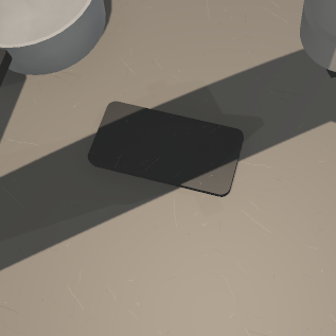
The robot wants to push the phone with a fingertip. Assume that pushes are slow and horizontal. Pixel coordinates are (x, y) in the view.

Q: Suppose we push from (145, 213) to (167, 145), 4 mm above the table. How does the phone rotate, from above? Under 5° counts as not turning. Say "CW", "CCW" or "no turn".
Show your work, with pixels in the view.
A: In the view, it goes mostly up.
The center of mass is at (166, 147).
The push's line passes through the center of mass.
Pushing up, through the center of mass, slides it with almost no turn.
Answer: no turn
